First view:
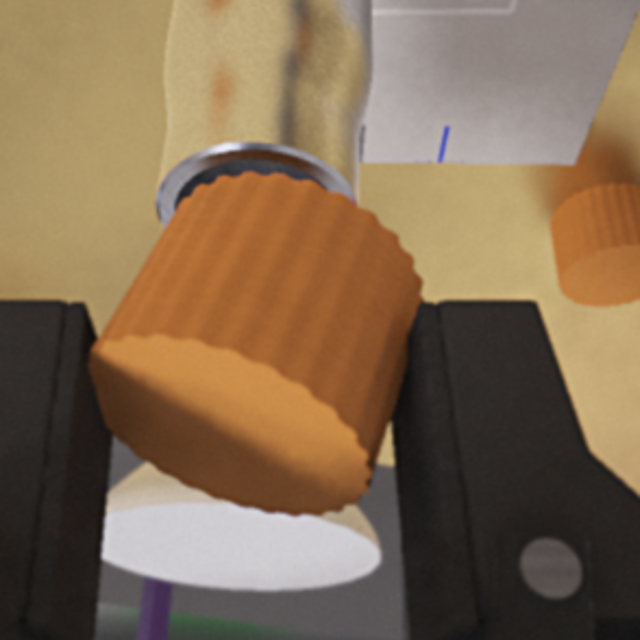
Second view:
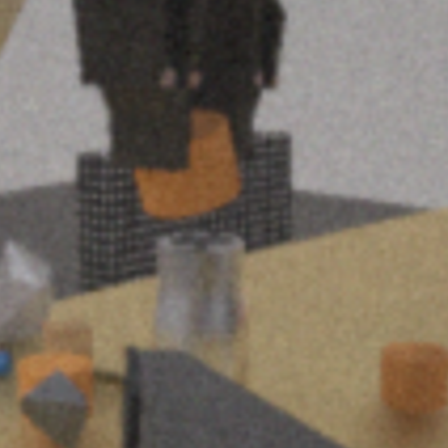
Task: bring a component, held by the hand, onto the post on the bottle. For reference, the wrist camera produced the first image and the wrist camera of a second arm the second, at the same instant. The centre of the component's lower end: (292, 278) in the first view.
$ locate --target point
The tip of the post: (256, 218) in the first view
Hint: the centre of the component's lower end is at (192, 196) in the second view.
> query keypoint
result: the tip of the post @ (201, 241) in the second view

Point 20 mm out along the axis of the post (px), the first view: (245, 353)
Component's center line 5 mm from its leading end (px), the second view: (188, 181)
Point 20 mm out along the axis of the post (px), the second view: (200, 175)
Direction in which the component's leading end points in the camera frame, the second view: [0.24, 0.85, 0.47]
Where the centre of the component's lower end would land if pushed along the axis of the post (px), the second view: (192, 236)
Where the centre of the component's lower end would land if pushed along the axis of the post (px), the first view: (296, 193)
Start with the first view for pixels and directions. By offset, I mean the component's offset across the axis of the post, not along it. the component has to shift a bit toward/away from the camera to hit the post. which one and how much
away, 5.3 mm
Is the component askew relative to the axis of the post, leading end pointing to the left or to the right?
Right
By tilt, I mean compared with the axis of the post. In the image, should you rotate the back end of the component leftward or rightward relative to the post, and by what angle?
Rightward, 16.6°
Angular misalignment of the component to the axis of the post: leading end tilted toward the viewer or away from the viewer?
Away
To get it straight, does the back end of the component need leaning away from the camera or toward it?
Away from the camera
